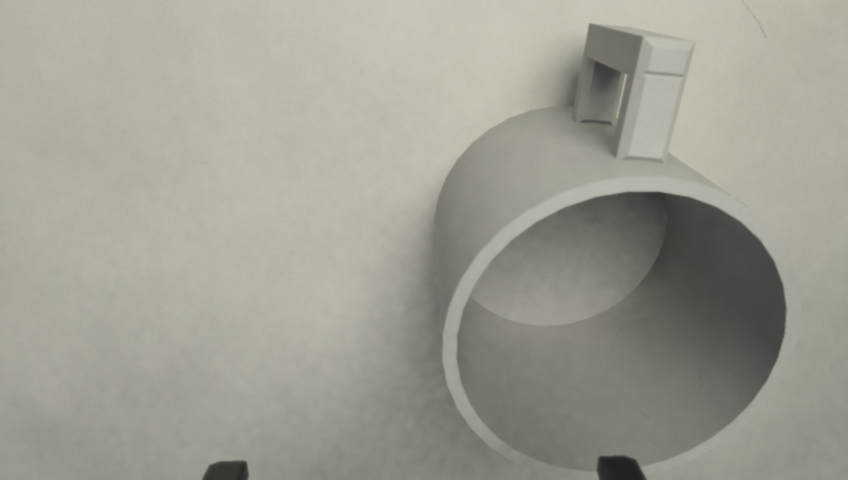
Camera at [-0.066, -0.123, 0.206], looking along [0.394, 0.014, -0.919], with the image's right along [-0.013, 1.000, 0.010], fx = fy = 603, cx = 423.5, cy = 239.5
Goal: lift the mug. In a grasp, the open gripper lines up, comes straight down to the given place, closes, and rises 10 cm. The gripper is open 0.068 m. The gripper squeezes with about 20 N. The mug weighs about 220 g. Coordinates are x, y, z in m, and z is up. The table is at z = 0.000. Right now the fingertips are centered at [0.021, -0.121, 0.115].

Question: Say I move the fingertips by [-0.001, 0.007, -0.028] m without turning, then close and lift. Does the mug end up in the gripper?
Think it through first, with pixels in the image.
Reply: Open fingertips: [307, 377] and [594, 373]
Their height above the table: 0.087 m
Way in: clear.
Between the pads: nothing. They close 0.007 m short of it.
Answer: No.

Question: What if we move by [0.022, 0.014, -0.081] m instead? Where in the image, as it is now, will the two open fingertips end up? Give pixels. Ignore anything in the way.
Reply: [360, 338] and [564, 336]

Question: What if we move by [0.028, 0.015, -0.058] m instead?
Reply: [357, 396] and [583, 393]
